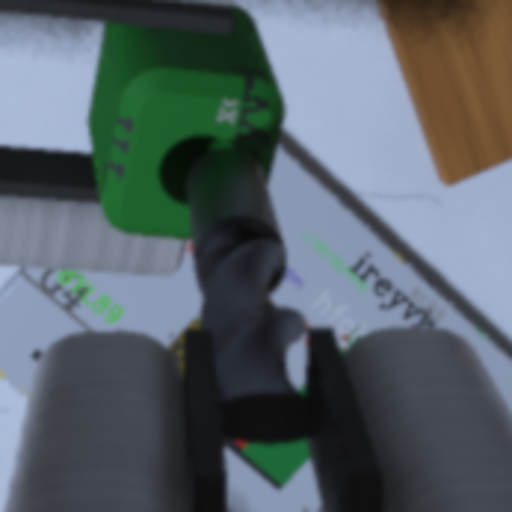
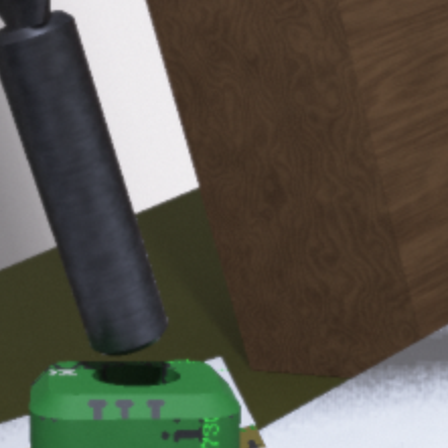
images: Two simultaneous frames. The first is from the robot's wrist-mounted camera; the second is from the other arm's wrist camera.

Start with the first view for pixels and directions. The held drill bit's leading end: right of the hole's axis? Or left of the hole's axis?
right

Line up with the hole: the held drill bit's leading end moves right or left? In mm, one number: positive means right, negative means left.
-2.7

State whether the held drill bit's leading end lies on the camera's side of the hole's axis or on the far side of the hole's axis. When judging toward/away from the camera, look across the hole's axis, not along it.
far side

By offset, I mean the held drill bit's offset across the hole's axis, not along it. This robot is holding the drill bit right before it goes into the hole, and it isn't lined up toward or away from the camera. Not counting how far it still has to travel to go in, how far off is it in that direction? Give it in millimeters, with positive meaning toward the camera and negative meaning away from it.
-0.7 mm

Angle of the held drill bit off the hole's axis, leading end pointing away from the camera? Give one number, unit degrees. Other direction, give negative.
+20

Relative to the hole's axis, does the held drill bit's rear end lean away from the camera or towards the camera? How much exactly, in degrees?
towards, 20°

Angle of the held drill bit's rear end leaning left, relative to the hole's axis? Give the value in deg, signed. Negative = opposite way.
+1

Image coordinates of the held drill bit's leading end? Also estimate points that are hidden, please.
(226, 184)

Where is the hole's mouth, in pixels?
(199, 171)

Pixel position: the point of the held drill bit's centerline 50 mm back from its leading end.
(246, 291)

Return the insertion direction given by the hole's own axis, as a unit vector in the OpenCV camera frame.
[-0.15, -0.54, 0.83]

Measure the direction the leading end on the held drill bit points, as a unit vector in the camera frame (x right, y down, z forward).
[-0.04, -0.24, 0.97]

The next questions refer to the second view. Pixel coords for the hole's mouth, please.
(136, 375)

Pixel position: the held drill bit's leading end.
(131, 340)

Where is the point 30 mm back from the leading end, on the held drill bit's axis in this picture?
(54, 103)

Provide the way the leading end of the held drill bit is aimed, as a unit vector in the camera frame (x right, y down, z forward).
[0.30, 0.87, 0.40]

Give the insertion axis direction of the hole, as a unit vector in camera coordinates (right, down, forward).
[0.00, 0.97, 0.25]

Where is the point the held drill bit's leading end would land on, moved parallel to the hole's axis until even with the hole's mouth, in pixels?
(131, 370)

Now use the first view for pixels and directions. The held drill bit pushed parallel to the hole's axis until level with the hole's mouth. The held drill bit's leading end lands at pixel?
(221, 170)

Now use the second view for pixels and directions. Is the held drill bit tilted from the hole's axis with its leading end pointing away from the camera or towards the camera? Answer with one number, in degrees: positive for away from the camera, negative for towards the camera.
+11

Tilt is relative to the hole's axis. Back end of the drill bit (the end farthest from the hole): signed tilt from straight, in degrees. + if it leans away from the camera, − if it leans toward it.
-11°

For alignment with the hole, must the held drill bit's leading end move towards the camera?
yes

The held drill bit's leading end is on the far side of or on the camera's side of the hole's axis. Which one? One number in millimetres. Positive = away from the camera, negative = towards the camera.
+2.7
